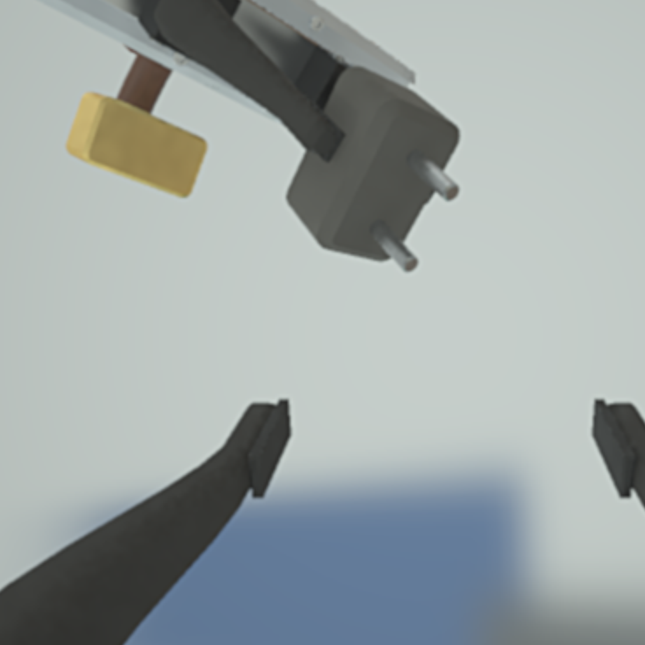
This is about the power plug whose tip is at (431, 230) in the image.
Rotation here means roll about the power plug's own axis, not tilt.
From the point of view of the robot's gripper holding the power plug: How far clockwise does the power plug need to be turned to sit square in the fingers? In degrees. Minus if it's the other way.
-7
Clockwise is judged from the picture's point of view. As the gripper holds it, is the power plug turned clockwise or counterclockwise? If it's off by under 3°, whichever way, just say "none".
Counterclockwise
